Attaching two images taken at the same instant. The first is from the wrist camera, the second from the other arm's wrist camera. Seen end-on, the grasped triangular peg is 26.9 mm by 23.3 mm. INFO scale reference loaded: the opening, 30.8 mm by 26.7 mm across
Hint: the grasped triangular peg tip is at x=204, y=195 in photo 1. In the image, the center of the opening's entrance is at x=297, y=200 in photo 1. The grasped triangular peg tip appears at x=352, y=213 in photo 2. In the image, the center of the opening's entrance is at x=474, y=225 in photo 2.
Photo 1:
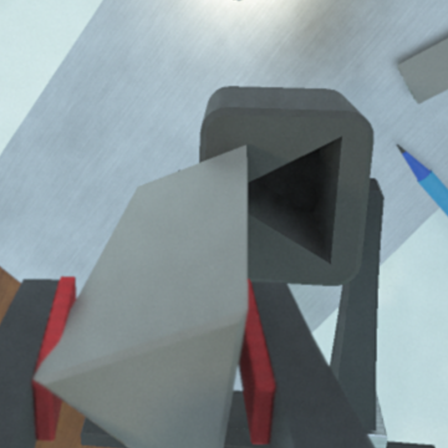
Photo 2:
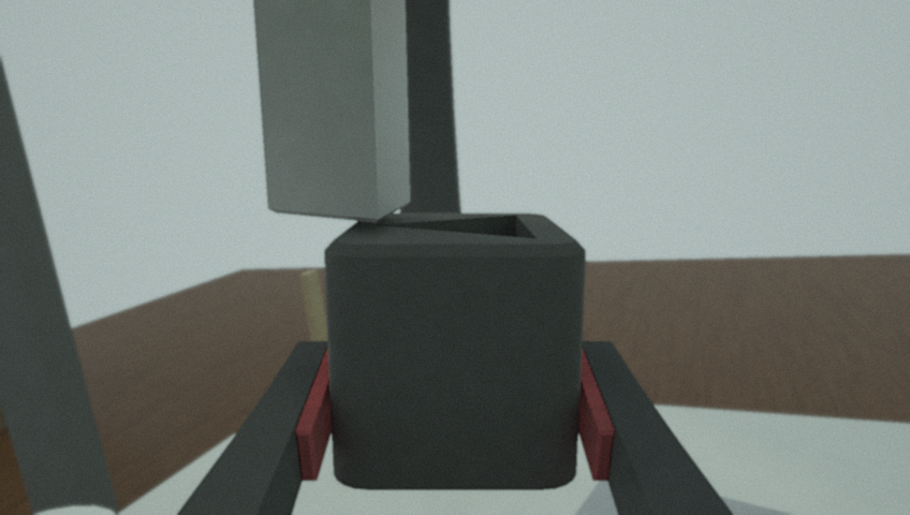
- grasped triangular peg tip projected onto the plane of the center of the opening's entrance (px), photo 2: x=353, y=224
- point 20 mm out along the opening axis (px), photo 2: x=475, y=108
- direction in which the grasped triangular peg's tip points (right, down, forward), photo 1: [0.13, -0.28, 0.95]
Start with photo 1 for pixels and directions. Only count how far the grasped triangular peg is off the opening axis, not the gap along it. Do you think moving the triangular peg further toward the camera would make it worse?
Yes
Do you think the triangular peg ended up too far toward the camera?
Yes
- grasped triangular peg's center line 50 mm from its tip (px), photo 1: x=186, y=285
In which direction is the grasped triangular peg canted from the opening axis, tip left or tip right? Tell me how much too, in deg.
right, 1 degree
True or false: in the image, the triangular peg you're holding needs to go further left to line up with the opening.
False
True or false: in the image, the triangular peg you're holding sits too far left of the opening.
True
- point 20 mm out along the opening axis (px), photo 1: x=305, y=228
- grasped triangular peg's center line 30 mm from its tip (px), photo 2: x=345, y=33
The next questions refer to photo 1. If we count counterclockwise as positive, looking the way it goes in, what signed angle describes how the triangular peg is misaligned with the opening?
-6°
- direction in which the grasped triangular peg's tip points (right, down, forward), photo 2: [0.01, 0.98, 0.19]
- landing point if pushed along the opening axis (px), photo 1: x=204, y=193
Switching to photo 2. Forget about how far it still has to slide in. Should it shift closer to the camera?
Yes
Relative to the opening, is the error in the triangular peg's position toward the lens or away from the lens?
Away from the lens
